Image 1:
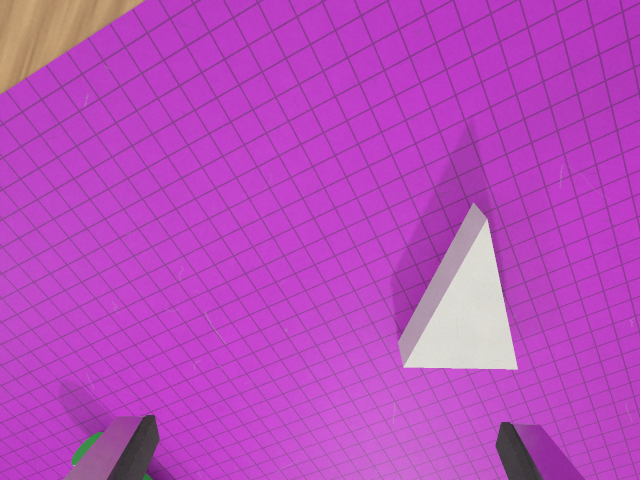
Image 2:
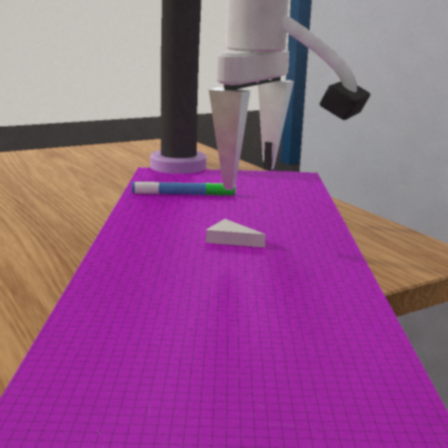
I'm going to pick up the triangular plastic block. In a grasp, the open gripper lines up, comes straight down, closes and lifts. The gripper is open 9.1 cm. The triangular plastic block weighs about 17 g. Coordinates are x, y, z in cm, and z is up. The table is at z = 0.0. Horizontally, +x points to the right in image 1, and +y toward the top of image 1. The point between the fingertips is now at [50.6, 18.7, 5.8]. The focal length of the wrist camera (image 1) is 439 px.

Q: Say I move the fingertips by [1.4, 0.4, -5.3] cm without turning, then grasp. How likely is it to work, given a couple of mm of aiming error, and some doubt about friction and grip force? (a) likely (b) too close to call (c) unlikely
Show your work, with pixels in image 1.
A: Open fingertips: [242, 305] and [487, 308]
Their height above the table: 0.6 cm
Way in: a finger hits the triangular plastic block at [495, 333].
Answer: c

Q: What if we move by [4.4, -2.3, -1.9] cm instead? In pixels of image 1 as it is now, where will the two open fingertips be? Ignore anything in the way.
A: [321, 433] and [601, 439]

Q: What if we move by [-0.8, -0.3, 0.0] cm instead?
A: [132, 434] and [466, 441]

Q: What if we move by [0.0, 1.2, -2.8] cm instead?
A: [184, 327] and [472, 332]

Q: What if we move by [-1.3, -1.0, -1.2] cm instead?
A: [134, 418] and [433, 424]
